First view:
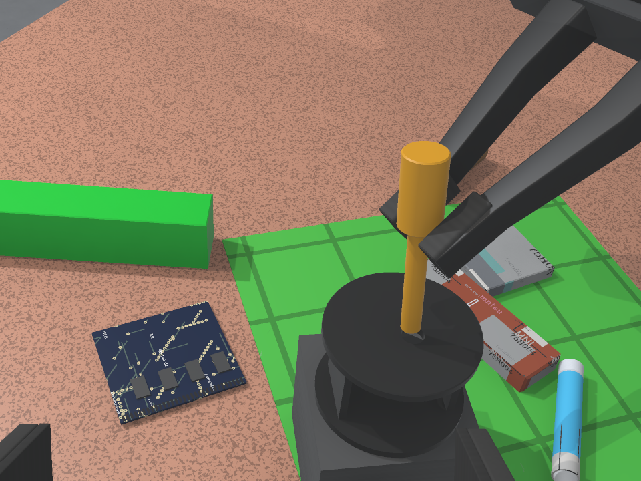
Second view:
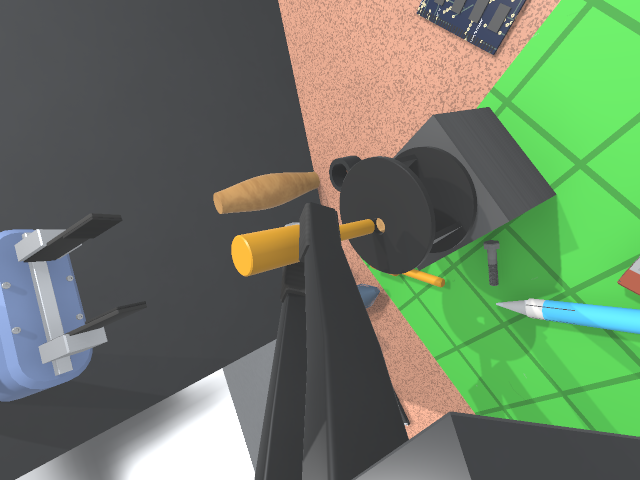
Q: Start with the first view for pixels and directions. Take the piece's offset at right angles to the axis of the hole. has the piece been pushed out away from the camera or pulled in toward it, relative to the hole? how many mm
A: pulled in toward the camera, 1 mm
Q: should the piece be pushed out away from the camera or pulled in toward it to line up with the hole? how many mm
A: pushed out away from the camera, 1 mm
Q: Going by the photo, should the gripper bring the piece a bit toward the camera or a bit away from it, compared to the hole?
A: A bit away from the camera, 1 mm.
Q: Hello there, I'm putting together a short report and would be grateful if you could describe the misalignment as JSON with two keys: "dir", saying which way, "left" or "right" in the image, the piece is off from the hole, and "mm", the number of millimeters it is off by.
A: {"dir": "left", "mm": 1}
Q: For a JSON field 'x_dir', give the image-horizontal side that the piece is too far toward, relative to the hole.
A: left
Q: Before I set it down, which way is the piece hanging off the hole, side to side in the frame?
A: Left
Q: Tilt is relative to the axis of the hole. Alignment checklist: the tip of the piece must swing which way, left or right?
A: left
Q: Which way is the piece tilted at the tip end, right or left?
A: Right
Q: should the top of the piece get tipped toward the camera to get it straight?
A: yes
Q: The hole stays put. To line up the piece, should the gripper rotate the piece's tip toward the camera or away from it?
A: Rotate the tip 6° away from the camera.
